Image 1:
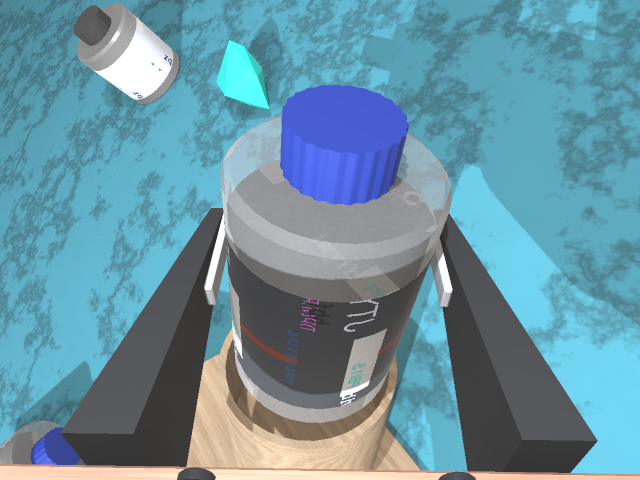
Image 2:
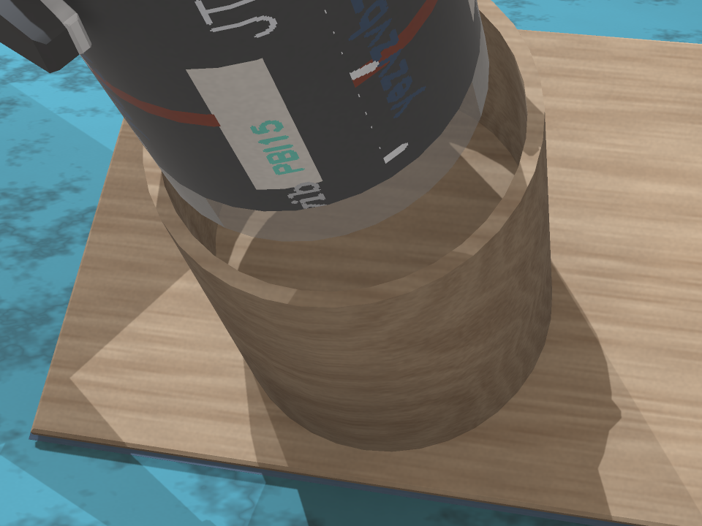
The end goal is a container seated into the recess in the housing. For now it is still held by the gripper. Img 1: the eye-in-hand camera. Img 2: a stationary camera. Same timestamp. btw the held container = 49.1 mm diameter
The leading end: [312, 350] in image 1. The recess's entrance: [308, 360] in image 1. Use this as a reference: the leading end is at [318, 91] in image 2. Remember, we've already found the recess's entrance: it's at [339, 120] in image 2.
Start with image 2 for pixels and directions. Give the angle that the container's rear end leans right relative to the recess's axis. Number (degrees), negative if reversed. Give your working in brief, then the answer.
Leading end at [318, 91]
20 mm back along its center line: [281, 9]
If it were straight, that would be at [292, 9]
The difference has a component of 10.3 px left
At about 7.77 px/mm, that's 10.3 / 7.77 = 1.3 mm
Its rear end leans asin(1.3 / 20) = 4° that way, so its leading end points right
=> -4

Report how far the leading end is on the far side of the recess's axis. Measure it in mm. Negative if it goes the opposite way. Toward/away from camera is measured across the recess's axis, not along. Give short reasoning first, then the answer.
Image 2: leading end at [318, 91], recess at [339, 120]
Image 1: leading end at [312, 350], recess at [308, 360]
Let g be the gap along the axis, d the offset away from image 2's camera, and s the offset to the right in image 2
s ≈ -1.7 mm
In image 2 it looks 4.8 mm out along the axis: 0.53 g + 0.85 d + 0.01 s = 4.8
In image 1 it looks 3.2 mm out along the axis: 0.54 g - 0.74 d + 0.4 s = 3.2
Solving: g = 8.1 mm, d = 0.6 mm
=> 0.6

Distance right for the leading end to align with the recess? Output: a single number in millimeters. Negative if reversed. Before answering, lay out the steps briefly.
Leading end at [318, 91], recess at [339, 120]
Gap along the axis ≈ 8.0 mm
Pushed straight in, it lands at [327, 120]
Its miss has a component of 11.8 px left
Scale that way ≈ 6.83 px/mm
Offset = 11.8 / 6.83 = 1.7 mm
=> 1.7

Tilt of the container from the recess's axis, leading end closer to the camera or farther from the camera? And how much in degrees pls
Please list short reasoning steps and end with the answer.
If it were straight, the container would be seen about 33° from end-on
It's seen about 35° from end-on
Its rear end leans 35 - 33 = 2° farther from the camera, so its leading end points closer to the camera
=> 2 degrees closer
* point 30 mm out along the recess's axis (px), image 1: [310, 302]
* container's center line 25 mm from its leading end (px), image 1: [319, 303]
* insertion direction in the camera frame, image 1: [-0.04, 0.73, 0.68]
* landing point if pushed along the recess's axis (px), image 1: [311, 363]

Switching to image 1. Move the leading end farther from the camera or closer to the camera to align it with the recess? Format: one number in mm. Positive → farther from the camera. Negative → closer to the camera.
1.4
